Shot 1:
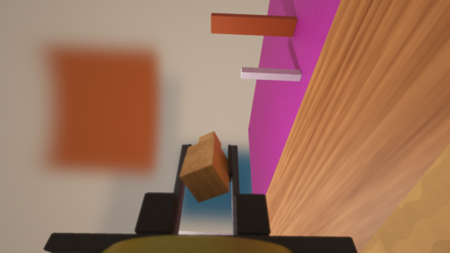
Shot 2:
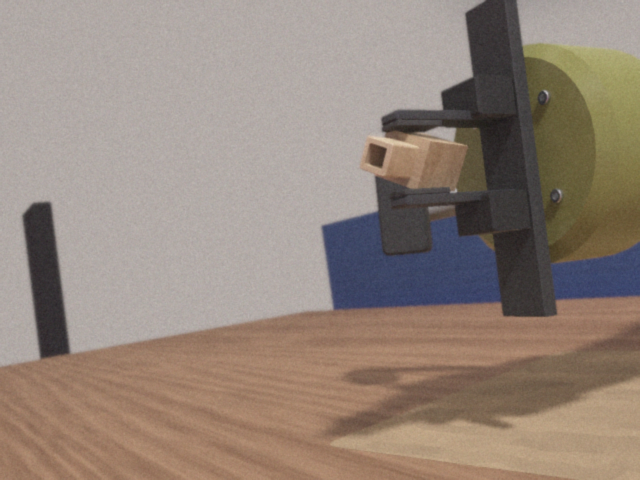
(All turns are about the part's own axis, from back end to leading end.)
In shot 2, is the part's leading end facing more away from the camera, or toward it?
toward

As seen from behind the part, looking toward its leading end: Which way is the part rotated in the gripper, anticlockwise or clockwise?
anticlockwise

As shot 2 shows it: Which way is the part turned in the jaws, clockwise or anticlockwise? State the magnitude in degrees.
clockwise, 26.3°

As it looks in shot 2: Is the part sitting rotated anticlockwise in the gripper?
no
